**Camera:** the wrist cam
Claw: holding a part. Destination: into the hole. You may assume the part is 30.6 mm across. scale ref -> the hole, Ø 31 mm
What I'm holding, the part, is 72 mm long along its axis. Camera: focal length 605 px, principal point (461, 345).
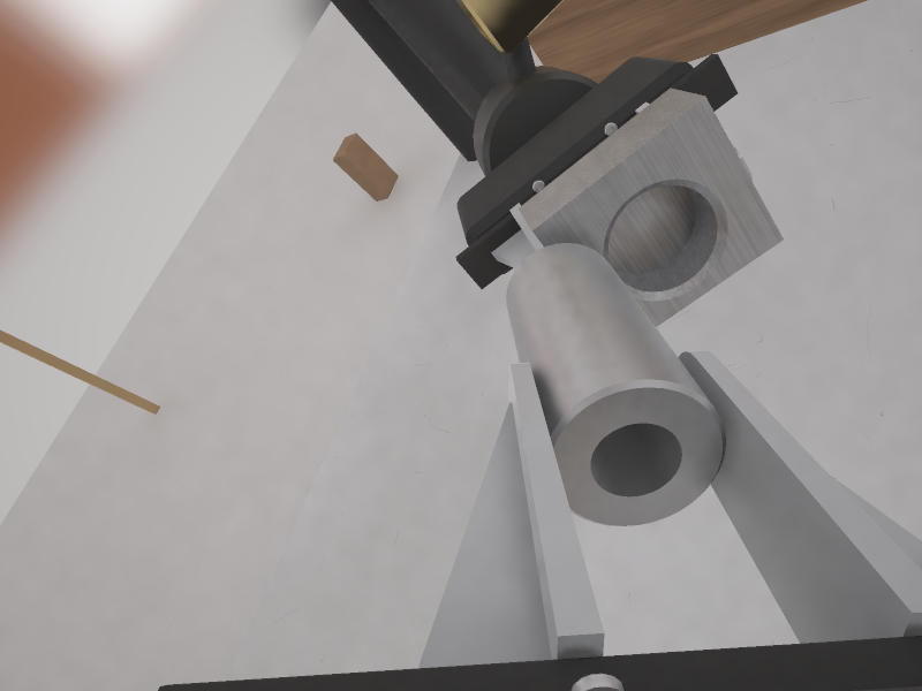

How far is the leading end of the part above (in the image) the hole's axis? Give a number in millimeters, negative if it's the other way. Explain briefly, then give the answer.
Tip at (561, 296), hole at (665, 243)
Gap along the axis ≈ 6.6 mm
Pushed straight in, it lands at (556, 287)
Its miss has a component of 42.0 px down in the image
Scale that way ≈ 3.4 px/mm
Offset = 42.0 / 3.4 = 12.4 mm
=> -12.4

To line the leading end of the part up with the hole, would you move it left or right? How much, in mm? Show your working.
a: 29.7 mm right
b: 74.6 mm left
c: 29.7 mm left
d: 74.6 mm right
Tip at (561, 296), hole at (665, 243)
Gap along the axis ≈ 6.6 mm
Pushed straight in, it lands at (556, 287)
Its miss has a component of 103.9 px left
Scale that way ≈ 3.5 px/mm
Offset = 103.9 / 3.5 = 29.7 mm
=> a

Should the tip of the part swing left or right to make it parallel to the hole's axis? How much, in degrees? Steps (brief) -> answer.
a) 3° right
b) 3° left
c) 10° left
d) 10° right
Tip at (561, 296)
50 mm back along its center line: (605, 392)
If it were straight, that would be at (618, 395)
The difference has a component of 13.8 px left
At about 4.9 px/mm, that's 13.8 / 4.9 = 2.8 mm
Its rear end leans asin(2.8 / 50) = 3° that way, so its tip points right
=> b
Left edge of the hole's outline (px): (611, 244)
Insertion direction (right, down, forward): [-0.08, -0.46, 0.88]
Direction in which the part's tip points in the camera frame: [-0.02, -0.45, 0.89]
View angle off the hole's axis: 29°
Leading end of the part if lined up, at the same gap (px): (675, 250)
